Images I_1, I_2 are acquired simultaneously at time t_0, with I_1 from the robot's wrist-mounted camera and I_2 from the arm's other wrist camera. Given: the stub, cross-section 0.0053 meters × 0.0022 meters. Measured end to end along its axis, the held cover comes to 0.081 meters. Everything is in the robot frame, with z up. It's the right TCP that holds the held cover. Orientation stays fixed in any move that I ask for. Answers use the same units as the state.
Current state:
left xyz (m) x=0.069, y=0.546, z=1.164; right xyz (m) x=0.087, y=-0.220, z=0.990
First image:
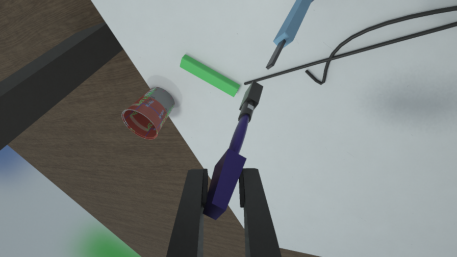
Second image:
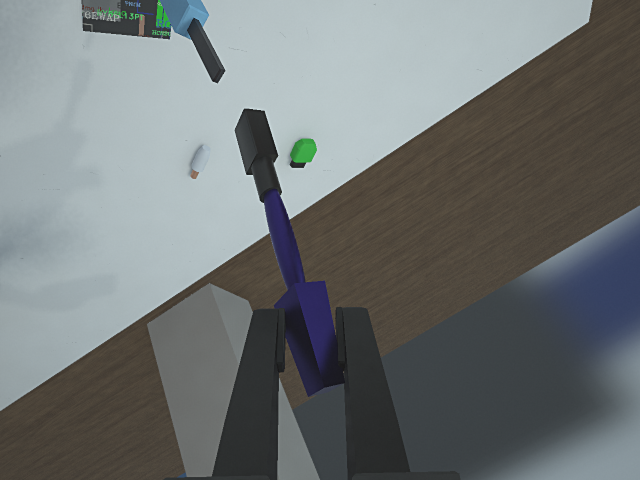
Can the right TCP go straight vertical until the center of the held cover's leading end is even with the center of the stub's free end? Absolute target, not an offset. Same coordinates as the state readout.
x=0.087, y=-0.220, z=0.967
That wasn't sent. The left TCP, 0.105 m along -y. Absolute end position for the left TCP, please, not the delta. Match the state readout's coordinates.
x=0.069, y=0.441, z=1.164
